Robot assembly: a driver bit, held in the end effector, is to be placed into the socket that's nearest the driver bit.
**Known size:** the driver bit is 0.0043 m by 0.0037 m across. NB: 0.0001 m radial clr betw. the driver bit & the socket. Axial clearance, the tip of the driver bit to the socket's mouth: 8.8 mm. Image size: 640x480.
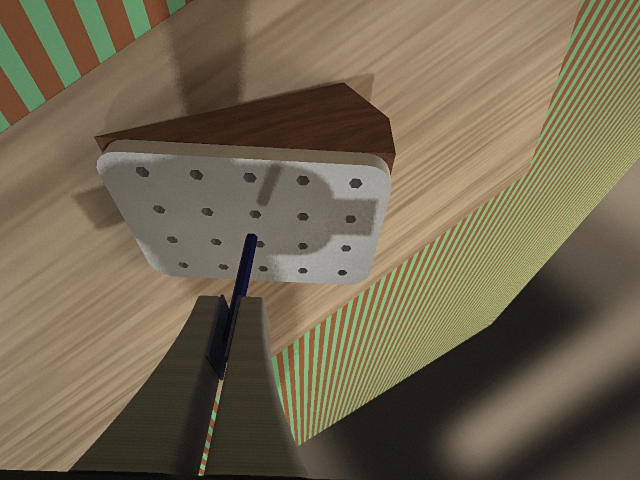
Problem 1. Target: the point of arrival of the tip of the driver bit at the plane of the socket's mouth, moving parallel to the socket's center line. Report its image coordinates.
[255, 218]
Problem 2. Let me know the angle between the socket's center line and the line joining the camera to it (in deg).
46
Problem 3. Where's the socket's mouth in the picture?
[255, 214]
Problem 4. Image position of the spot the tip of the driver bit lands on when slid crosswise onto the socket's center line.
[251, 231]
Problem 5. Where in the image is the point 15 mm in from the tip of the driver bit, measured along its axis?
[244, 270]
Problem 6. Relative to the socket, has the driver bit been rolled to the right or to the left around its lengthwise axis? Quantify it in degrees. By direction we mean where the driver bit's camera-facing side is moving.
Can't tell exactly from this view: somewhere between 10 deg left and 19 deg right. I'd look again from closer, or from another side.
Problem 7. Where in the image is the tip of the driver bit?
[251, 236]
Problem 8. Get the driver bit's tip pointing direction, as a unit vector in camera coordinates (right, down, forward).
[0.02, -0.76, 0.65]
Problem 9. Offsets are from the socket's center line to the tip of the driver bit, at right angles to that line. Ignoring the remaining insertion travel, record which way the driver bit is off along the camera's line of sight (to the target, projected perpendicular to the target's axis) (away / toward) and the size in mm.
Away, 2 mm
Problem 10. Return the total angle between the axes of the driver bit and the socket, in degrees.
0
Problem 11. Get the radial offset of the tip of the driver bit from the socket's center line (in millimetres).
2
